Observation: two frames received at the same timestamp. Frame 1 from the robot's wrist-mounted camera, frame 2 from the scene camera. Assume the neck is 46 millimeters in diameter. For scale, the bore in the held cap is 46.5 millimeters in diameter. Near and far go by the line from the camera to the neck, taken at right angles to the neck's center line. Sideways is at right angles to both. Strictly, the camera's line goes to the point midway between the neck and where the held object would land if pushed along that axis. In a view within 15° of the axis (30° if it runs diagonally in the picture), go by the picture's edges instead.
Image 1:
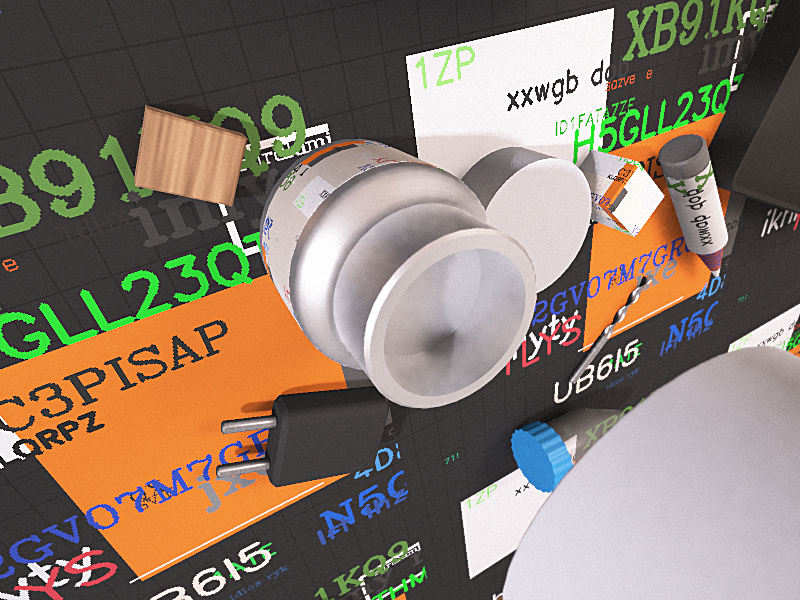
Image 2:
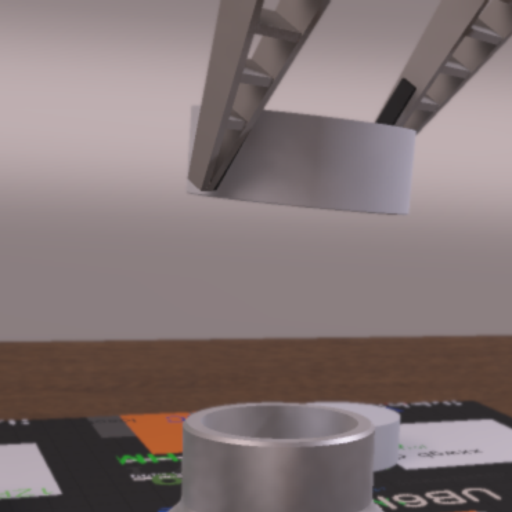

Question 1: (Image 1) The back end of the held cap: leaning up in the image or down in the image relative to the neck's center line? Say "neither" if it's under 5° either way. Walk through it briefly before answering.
Leading end at (659, 506)
10 mm back along its center line: (729, 572)
If it were straight, that would be at (732, 570)
The difference has a component of 3.0 px down in the image
At about 8.35 px/mm, that's 3.0 / 8.35 = 0.4 mm
Its back end leans asin(0.4 / 10) = 2° that way, so its leading end points up in the image
So: neither
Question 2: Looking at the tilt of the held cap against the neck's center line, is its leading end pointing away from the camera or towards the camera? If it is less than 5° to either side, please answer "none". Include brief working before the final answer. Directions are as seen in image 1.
If it were straight, the held cap would be seen about 74° from end-on
It's seen about 72° from end-on
Its back end leans 74 - 72 = 2° towards the camera, so its leading end points away from the camera
So: none
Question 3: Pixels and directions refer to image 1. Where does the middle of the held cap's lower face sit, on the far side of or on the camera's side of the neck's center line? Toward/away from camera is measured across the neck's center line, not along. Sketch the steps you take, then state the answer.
Image 1: leading end at (659, 506), neck at (459, 327)
Image 2: leading end at (299, 203), neck at (280, 421)
Let g be the gap along the axis, d the offset away from image 1's camera, and s the offset downward in image 1
s ≈ 0.5 mm
In image 1 it looks 36.3 mm out along the axis: 0.73 g + 0.69 d = 36.3
In image 2 it looks 51.5 mm out along the axis: 0.98 g + 0.14 d + 0.17 s = 51.5
Solving: g = 53.0 mm, d = -3.4 mm
So: camera's side
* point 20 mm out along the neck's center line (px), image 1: (516, 376)
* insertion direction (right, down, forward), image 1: [-0.46, -0.44, 0.77]
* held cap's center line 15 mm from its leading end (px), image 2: (304, 139)
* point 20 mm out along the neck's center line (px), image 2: (282, 340)
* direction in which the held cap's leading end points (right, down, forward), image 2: [-0.10, 0.98, 0.15]
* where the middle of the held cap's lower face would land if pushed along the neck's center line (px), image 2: (292, 422)
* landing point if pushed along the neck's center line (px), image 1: (449, 321)
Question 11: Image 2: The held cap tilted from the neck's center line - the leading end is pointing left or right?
left
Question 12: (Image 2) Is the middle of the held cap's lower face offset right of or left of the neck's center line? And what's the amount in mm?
right, 2.9 mm
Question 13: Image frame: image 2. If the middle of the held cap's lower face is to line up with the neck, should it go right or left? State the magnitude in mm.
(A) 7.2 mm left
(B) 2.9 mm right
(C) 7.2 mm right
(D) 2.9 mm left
D
